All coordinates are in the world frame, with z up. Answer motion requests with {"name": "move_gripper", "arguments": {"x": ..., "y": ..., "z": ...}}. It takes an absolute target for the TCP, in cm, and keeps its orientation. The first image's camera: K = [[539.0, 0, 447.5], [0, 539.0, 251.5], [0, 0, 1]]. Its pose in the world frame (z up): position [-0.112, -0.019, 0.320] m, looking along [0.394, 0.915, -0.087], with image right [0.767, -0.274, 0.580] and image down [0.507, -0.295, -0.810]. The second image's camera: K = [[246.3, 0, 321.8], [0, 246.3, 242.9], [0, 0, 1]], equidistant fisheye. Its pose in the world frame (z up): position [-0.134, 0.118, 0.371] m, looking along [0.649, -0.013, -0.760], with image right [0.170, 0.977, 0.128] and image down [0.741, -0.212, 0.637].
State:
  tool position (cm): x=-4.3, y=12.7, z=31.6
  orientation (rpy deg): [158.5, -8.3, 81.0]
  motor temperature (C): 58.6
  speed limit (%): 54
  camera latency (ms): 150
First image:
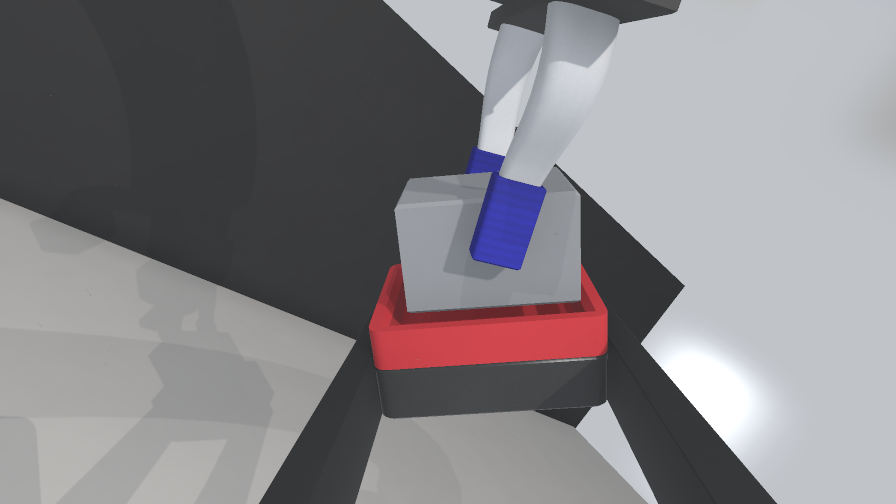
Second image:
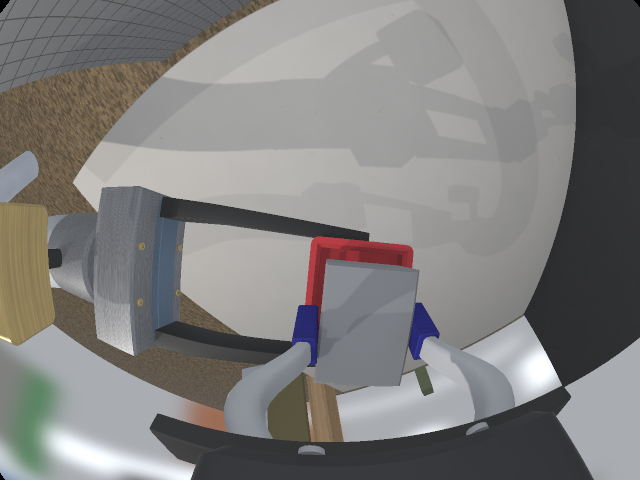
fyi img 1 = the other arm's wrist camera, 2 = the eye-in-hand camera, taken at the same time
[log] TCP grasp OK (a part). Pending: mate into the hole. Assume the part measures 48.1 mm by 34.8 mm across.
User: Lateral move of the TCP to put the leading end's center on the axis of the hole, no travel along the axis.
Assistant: {"name": "move_gripper", "arguments": {"x": -4.5, "y": 12.8, "z": 31.5}}
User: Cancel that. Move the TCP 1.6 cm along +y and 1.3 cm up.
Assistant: {"name": "move_gripper", "arguments": {"x": -4.3, "y": 14.3, "z": 32.9}}
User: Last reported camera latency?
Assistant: 150 ms
